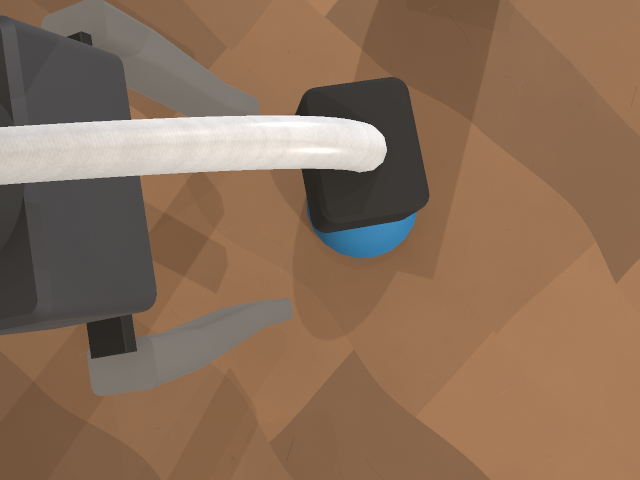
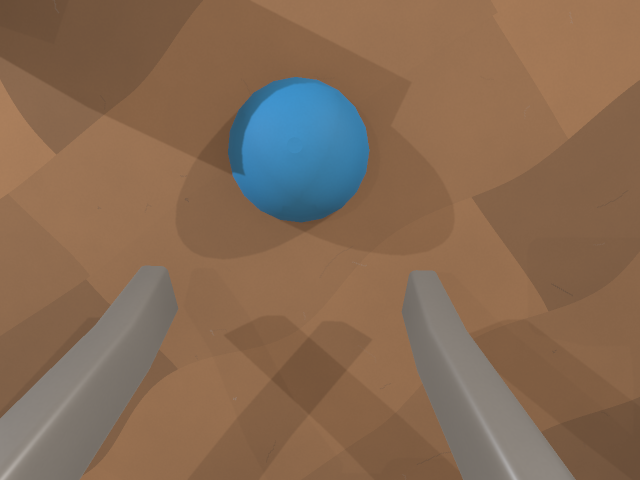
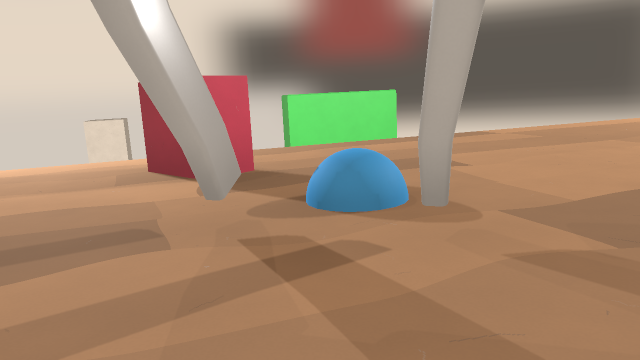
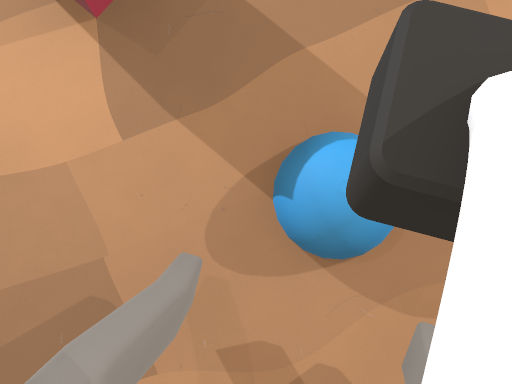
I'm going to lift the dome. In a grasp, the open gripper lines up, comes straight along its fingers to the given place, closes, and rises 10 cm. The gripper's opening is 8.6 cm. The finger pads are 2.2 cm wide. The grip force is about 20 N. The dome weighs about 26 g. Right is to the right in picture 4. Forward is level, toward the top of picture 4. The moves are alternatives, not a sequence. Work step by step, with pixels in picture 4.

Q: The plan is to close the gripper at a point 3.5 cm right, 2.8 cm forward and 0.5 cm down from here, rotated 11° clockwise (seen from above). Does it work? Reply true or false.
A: Open fingertips: [292, 194] and [484, 291]
Their height above the table: 1.3 cm
Way in: a finger hits the dome at [292, 191].
Answer: false

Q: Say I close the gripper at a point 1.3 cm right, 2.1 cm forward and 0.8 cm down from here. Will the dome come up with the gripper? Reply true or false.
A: Open fingertips: [232, 231] and [435, 290]
Their height above the table: 0.9 cm
Way in: clear.
The fingers overlap it by 0.5 cm from their tips.
They only catch its edge, so the first finger pushes it aside.
Answer: false
